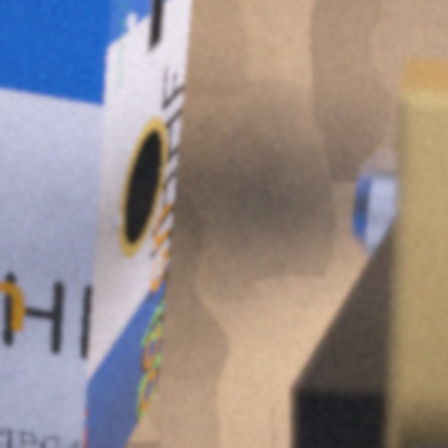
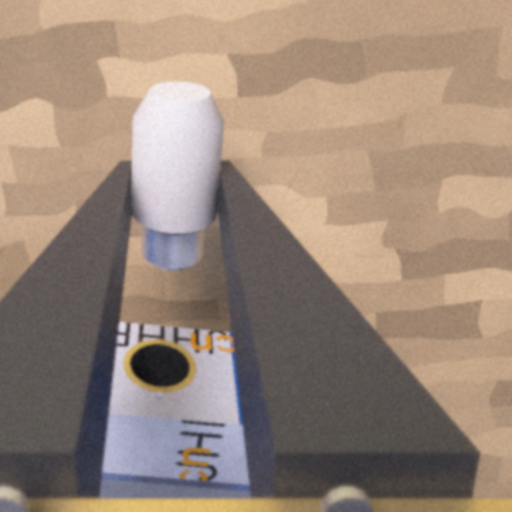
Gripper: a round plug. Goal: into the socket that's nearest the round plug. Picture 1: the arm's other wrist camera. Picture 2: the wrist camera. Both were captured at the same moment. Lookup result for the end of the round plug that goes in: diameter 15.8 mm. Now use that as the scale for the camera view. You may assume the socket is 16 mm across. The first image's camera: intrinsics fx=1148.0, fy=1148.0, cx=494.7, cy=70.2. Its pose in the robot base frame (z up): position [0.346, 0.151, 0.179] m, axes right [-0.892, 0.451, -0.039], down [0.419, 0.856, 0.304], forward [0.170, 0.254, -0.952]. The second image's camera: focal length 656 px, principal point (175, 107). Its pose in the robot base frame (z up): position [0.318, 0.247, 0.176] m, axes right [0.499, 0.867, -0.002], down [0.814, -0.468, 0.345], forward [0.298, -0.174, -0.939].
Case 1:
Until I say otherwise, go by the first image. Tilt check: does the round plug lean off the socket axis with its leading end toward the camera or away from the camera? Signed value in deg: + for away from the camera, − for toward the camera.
1.8
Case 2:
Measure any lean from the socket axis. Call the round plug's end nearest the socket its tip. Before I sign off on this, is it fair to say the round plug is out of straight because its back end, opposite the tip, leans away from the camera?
No
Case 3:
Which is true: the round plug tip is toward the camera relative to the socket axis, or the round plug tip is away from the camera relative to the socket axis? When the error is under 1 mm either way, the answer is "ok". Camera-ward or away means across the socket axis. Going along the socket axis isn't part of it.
Away
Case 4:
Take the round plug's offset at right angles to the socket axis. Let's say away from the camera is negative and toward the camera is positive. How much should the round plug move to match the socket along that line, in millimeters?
+5.6 mm
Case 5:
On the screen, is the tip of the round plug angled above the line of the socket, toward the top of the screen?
No
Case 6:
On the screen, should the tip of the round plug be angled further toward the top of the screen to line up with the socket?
Yes
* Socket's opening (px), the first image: (143, 186)
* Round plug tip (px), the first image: (358, 202)
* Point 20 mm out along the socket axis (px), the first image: (290, 211)
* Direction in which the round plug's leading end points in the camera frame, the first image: [-0.99, -0.11, 0.01]
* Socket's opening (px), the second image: (159, 364)
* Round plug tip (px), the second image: (171, 258)
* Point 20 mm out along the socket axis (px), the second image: (168, 301)
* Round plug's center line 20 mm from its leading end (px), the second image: (175, 188)
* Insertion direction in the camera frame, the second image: [-0.11, 0.93, 0.34]
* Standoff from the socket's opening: 28.4 mm
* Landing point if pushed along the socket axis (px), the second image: (160, 348)
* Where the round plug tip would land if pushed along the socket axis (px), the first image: (158, 168)
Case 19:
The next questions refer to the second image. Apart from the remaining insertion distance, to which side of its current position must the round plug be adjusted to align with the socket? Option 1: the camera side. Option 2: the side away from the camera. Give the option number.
1
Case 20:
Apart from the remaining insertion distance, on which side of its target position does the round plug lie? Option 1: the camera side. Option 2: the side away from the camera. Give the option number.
2
